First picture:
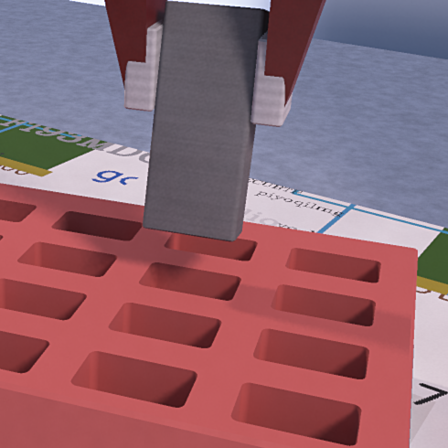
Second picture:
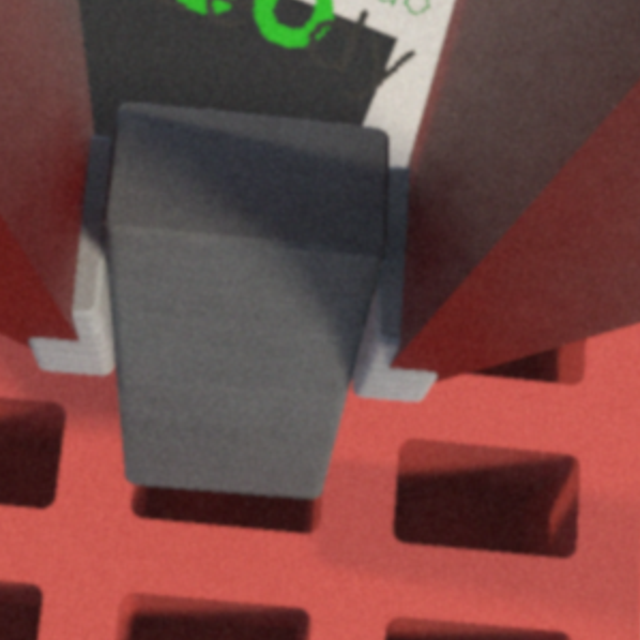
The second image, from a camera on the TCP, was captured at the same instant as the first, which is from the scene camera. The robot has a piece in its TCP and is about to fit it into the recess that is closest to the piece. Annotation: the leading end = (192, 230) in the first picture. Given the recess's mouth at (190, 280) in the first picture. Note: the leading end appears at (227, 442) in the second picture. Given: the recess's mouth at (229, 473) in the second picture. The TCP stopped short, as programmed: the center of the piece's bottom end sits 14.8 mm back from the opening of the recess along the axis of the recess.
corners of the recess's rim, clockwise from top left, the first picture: (152, 261), (242, 277), (231, 301), (136, 284)
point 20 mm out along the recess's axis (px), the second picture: (232, 442)
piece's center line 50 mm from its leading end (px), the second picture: (245, 229)
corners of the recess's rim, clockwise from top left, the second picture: (141, 410), (328, 429), (319, 535), (129, 517)
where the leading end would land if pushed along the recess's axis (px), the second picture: (225, 464)
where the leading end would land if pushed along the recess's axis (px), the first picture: (189, 278)

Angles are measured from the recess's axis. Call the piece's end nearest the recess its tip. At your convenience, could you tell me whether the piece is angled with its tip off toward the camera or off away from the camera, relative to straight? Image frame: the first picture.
Toward

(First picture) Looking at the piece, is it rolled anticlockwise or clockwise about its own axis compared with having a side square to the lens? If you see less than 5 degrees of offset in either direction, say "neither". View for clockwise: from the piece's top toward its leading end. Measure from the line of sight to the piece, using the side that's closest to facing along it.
clockwise

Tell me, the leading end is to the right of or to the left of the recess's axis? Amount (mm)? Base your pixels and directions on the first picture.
left, 0.5 mm

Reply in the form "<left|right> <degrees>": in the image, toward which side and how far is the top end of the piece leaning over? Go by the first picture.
right 2

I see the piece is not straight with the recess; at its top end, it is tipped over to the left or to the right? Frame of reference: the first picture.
It is tipped to the right.

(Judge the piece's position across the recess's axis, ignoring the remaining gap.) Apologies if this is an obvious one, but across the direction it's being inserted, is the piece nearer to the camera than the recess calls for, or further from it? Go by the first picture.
further

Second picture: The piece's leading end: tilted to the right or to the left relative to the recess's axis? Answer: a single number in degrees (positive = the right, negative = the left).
-1

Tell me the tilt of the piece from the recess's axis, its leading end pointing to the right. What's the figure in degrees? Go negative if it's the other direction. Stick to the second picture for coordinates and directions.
-1

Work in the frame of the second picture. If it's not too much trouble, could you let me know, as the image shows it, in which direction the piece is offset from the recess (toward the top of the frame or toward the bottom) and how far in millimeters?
Toward the top of the frame, 1.1 mm

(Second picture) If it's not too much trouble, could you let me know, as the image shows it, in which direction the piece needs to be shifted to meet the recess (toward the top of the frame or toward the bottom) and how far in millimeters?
Toward the bottom of the frame, 1.1 mm
